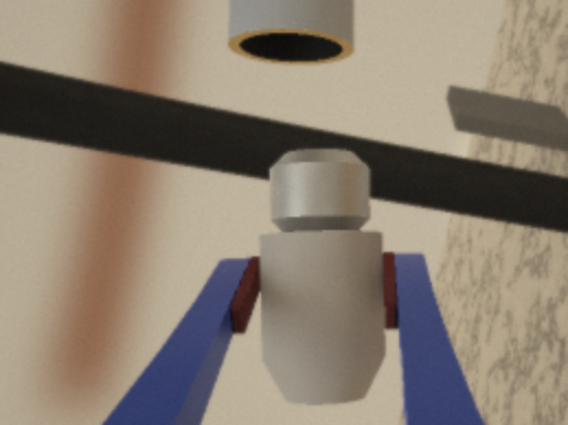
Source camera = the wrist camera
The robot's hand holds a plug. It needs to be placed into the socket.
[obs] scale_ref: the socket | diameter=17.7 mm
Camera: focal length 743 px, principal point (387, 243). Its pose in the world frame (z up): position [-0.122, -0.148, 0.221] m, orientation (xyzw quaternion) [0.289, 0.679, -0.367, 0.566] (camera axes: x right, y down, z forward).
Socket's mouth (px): (291, 48)
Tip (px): (319, 154)
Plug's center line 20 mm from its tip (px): (322, 269)
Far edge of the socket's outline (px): (292, 61)
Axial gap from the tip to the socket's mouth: 18.2 mm
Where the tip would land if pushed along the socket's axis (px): (320, 51)
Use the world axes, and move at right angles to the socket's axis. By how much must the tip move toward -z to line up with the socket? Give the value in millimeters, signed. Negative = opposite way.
-4.8
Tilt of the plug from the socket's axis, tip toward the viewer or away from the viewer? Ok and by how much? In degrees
Away, 2°
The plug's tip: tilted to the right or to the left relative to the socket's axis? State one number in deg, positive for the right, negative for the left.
-2
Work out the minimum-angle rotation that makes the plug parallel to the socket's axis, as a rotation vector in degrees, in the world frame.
[1, -2, -2]
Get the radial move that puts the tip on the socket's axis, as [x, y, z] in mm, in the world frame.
[-0.3, 1.7, 4.8]
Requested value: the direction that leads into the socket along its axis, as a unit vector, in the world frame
[-0.80, -0.58, 0.16]
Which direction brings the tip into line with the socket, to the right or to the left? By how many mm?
Left, 4.9 mm
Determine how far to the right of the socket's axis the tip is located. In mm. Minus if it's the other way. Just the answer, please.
+4.9
